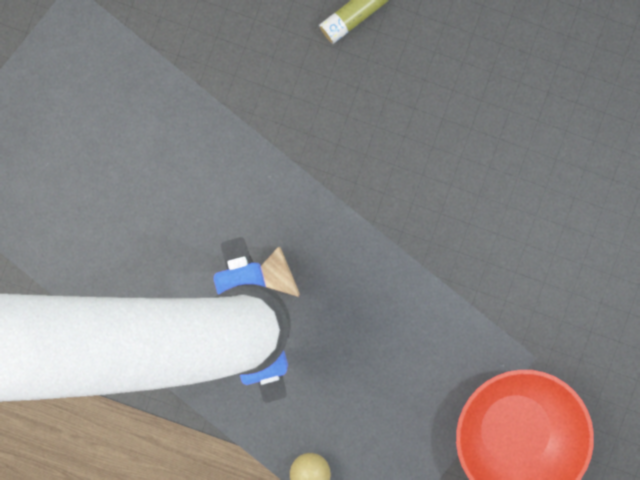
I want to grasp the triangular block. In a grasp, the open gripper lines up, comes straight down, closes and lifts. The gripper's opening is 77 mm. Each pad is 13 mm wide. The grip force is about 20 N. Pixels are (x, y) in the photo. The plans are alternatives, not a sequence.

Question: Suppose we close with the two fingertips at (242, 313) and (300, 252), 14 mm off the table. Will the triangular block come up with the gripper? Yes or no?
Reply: Yes

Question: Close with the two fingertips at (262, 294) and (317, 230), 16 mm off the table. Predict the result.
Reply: It's held firmly, and lifts cleanly.

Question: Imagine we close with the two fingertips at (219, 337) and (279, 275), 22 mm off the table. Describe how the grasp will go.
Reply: A finger hits the triangular block on the way in.

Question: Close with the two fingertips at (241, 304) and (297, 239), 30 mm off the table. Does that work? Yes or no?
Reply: Yes

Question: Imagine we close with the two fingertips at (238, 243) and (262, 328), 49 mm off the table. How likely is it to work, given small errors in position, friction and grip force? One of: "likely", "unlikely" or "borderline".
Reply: unlikely

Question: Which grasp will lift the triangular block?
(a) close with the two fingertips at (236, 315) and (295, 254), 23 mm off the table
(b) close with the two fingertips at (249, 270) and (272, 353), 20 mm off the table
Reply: (a)
